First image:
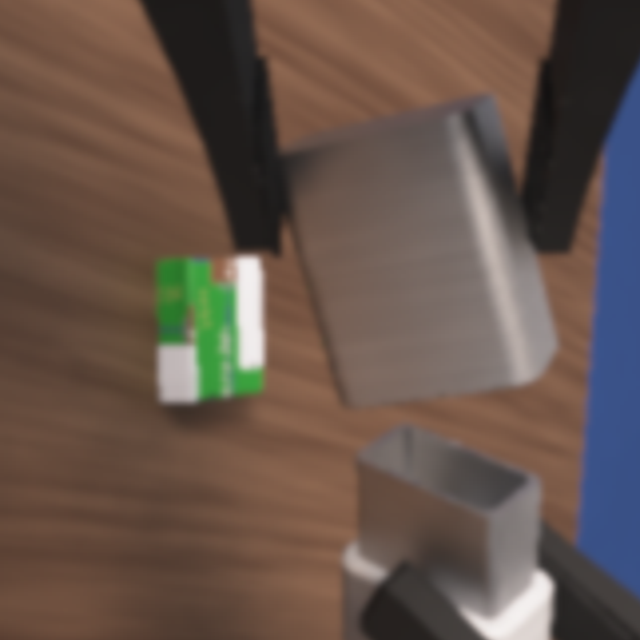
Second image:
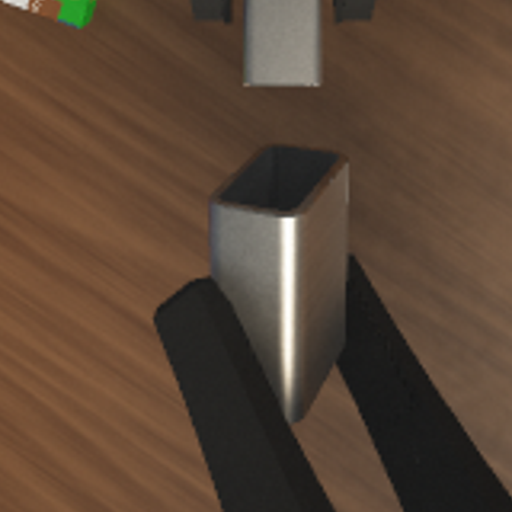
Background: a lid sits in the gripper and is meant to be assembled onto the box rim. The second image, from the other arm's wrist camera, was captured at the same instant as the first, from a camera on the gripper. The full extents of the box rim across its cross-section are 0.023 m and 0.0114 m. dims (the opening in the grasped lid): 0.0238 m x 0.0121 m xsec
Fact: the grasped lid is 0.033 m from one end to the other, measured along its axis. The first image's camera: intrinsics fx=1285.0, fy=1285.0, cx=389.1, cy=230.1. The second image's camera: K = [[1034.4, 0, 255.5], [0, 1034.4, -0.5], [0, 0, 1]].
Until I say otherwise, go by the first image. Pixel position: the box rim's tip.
(447, 467)

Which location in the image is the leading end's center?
(449, 376)

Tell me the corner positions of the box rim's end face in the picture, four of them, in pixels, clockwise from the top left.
(351, 456), (404, 420), (545, 479), (496, 521)

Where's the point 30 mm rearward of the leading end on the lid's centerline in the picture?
(387, 147)

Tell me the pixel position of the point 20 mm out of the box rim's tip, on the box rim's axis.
(450, 330)

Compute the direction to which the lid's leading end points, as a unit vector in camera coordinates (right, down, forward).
[0.26, 0.95, 0.19]

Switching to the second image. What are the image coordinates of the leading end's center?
(281, 175)

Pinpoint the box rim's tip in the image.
(280, 85)

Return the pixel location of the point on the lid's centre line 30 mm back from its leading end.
(280, 352)

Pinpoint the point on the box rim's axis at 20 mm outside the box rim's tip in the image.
(279, 217)

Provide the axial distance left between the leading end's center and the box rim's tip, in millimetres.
13.8 mm

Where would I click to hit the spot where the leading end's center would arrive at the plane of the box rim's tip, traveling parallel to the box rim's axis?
(282, 85)

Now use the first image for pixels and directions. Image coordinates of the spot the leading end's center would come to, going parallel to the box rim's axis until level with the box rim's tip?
(447, 469)

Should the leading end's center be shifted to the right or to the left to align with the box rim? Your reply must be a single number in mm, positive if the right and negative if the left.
0.0

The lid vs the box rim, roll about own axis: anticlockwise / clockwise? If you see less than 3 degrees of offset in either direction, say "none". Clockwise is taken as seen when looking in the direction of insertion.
anticlockwise

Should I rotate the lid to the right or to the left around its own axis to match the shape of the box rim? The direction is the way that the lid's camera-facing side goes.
left

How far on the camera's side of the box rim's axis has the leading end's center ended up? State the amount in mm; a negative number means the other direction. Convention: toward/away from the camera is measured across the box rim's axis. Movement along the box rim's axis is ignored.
0.3

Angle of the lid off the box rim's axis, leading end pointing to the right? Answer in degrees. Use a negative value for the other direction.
15.8

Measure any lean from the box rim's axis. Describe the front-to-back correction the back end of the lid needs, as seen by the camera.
Leaning toward the camera

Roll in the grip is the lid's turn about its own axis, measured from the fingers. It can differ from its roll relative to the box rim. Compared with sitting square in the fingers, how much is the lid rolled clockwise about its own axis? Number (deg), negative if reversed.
18.6

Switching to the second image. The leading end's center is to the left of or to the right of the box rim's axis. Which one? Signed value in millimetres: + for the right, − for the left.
0.3
